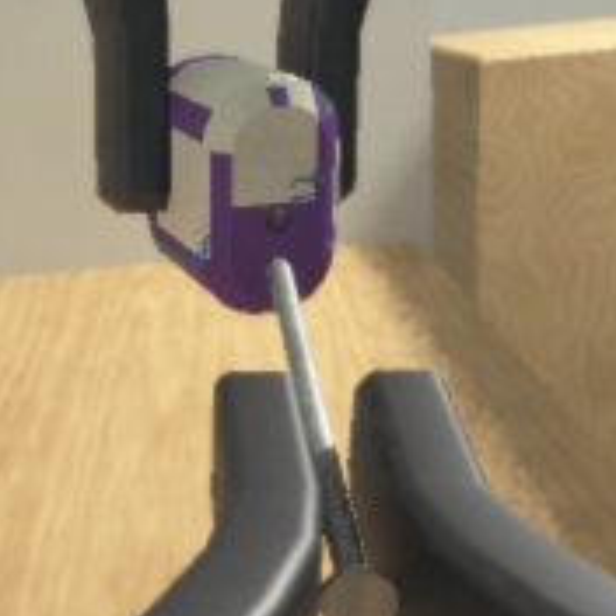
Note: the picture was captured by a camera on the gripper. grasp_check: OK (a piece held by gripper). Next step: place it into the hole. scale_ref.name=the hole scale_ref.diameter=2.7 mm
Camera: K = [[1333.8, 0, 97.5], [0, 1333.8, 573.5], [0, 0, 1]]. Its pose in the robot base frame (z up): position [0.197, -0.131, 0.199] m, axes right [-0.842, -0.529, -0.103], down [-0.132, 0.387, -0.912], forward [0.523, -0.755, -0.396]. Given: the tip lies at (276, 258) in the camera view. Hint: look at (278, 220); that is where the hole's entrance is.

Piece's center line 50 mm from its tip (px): (339, 526)
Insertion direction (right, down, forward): [-0.24, -0.45, 0.86]
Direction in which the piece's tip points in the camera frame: [0.03, -0.56, 0.83]
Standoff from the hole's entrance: 3.3 mm
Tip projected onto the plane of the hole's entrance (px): (264, 250)

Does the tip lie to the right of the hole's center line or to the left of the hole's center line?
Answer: Left

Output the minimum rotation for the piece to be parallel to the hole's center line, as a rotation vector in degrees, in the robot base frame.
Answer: [3, 5, 16]

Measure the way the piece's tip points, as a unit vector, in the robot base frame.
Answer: [0.49, -0.86, 0.18]

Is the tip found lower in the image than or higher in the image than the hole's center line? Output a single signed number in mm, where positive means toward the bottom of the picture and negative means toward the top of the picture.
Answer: 3.0

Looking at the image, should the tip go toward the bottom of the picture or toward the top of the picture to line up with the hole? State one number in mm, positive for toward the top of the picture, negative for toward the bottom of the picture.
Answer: 3.0

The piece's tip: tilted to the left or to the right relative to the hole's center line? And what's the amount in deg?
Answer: Right, 15°

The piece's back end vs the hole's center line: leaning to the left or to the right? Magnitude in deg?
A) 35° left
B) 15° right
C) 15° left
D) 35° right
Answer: C

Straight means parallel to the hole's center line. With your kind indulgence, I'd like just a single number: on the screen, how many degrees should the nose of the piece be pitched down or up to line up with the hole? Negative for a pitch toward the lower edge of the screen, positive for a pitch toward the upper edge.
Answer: -6°

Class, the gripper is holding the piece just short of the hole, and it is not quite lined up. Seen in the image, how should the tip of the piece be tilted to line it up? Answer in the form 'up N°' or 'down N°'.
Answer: down 6°
